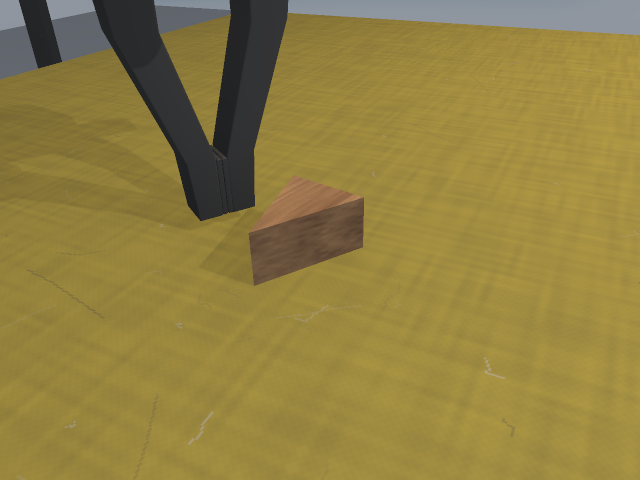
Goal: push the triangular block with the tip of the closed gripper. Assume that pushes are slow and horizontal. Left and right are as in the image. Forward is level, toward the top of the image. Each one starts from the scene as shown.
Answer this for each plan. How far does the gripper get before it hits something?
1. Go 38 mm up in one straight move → All the way
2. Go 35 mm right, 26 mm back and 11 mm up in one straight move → About 19 mm
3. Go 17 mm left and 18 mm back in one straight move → All the way
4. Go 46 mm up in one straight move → All the way
